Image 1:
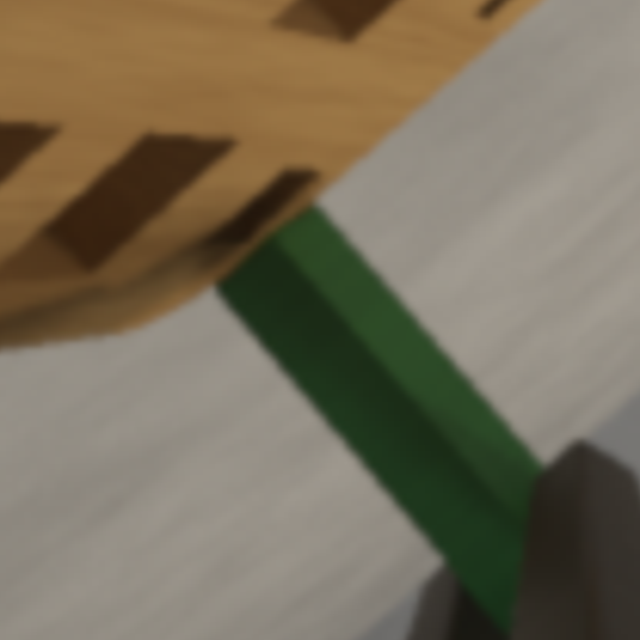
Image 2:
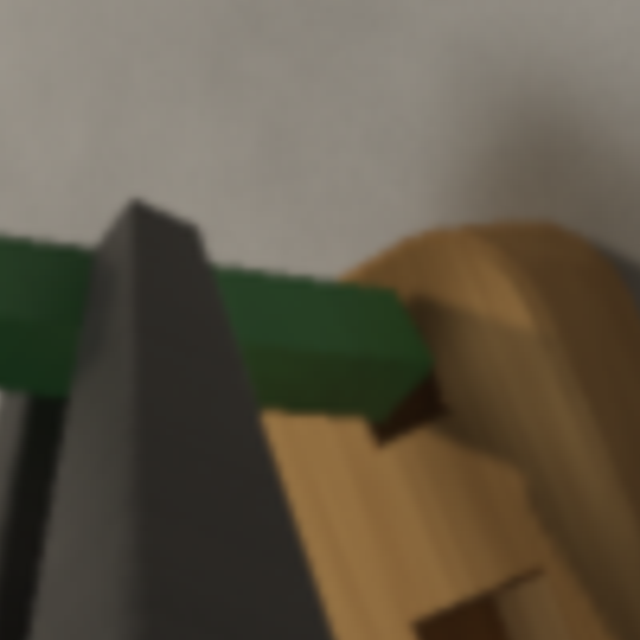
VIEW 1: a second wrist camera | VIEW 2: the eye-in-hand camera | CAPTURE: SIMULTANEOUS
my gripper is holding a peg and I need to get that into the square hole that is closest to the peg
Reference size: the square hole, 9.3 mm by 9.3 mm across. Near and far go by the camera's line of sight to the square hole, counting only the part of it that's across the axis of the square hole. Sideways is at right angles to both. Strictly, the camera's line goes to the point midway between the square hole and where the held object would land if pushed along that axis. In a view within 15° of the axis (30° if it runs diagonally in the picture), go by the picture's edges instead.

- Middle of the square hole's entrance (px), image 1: [265, 207]
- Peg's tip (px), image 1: [263, 243]
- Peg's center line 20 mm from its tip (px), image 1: [417, 423]
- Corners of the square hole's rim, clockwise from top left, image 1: [201, 243], [284, 170], [325, 172], [247, 241]
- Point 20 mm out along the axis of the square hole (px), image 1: [409, 395]
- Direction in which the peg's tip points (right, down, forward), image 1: [-0.66, -0.75, 0.08]
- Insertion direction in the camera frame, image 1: [-0.62, -0.74, 0.26]
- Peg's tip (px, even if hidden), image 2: [392, 354]
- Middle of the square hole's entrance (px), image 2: [391, 380]
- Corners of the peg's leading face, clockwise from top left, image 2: [397, 297], [434, 362], [386, 413], [352, 347]
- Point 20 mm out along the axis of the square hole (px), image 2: [242, 407]
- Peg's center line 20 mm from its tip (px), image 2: [228, 337]
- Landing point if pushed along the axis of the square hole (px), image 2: [404, 352]
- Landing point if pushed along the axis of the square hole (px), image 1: [250, 226]
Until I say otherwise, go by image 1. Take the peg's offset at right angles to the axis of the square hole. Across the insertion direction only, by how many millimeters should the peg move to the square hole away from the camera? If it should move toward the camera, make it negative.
-2.3 mm
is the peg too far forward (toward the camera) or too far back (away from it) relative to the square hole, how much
too far back, 2.3 mm
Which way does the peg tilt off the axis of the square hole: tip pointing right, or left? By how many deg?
3° left
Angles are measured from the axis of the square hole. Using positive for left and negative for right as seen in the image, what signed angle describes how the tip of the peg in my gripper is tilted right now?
3°
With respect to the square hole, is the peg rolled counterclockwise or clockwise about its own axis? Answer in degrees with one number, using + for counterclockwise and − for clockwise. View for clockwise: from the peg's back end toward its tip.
17
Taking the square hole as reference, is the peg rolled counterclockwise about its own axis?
Yes
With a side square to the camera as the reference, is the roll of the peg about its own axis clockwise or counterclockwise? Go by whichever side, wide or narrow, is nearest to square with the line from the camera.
Counterclockwise
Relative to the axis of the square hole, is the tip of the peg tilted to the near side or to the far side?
Near side
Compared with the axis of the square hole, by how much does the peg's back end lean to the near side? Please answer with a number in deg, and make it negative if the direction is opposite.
-10
